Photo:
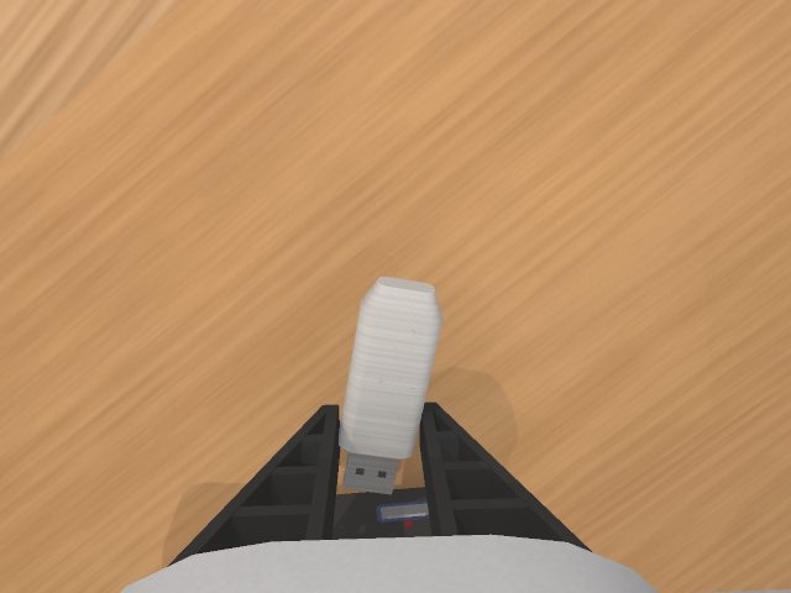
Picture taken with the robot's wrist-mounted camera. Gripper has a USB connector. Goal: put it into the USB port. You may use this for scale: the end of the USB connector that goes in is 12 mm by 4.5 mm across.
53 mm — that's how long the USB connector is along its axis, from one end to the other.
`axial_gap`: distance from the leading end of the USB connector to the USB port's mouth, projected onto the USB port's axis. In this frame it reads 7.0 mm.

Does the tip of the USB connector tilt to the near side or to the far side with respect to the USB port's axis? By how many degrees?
5° to the far side

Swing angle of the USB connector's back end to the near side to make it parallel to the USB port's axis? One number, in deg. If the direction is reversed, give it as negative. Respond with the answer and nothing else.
-5

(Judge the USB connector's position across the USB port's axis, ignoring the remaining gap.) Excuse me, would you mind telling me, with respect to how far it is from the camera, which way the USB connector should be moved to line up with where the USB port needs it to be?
Nearer the camera

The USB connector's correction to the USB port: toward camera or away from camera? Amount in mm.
Toward camera, 1 mm.

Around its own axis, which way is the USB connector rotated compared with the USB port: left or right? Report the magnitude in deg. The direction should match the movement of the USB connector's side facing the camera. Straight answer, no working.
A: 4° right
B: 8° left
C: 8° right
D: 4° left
D

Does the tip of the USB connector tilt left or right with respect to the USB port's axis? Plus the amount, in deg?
12° left

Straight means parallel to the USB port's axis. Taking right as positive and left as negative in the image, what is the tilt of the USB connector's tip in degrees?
-12°

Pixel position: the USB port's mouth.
(406,511)

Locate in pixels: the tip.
(367,486)

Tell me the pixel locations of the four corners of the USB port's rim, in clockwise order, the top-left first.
(380,507), (429,503), (432,515), (381,519)

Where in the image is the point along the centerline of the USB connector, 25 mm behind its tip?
(384,397)

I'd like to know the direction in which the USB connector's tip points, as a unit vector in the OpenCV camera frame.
[-0.17, 0.93, 0.34]

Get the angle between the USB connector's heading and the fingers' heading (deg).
87

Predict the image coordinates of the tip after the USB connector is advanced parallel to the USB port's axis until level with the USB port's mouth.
(368,511)
